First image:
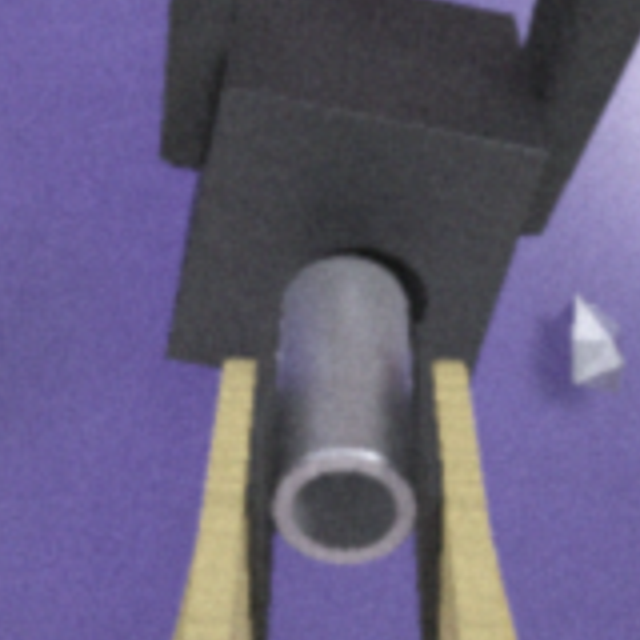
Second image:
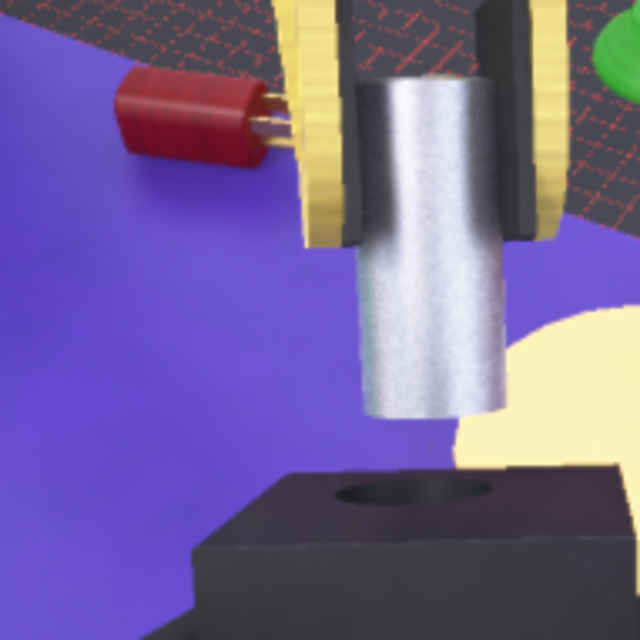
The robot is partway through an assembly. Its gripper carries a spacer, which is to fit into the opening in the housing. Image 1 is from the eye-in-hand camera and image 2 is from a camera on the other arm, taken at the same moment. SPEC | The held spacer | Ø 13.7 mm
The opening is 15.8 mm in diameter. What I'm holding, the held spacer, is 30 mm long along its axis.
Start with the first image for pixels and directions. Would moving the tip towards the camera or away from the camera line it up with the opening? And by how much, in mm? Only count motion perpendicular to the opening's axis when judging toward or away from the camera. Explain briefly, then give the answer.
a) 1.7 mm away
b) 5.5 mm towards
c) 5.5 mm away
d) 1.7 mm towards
The first image: tip at [343, 309], opening at [360, 302]
The second image: tip at [436, 408], opening at [413, 490]
Let g be the gap along the axis, d the offset away from the first image's camera, and s the offset to the right in the first image
s ≈ -1.9 mm
In the first image it looks 0.8 mm out along the axis: 0.6 g + 0.8 d + 0.01 s = 0.8
In the second image it looks 7.7 mm out along the axis: 0.99 g + 0.17 d - 0.02 s = 7.7
Solving: g = 8.7 mm, d = -5.5 mm
Answer: c

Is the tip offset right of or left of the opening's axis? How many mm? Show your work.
Tip at [343, 309], opening at [360, 302]
Gap along the axis ≈ 8.7 mm
Pushed straight in, it lands at [343, 262]
Its miss has a component of 16.0 px left
Scale that way ≈ 8.58 px/mm
Offset = 16.0 / 8.58 = 1.9 mm
Answer: left, 1.9 mm

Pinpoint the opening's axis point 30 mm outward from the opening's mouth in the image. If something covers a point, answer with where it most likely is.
[363, 490]

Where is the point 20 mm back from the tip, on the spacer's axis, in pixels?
[344, 433]

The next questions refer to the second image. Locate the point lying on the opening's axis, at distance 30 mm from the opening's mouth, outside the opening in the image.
[399, 186]

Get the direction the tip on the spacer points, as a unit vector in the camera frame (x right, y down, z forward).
[0.03, 0.99, 0.13]

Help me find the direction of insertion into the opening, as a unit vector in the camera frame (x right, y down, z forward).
[0.04, 0.99, 0.11]

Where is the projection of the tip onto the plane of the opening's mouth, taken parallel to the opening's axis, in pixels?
[440, 498]
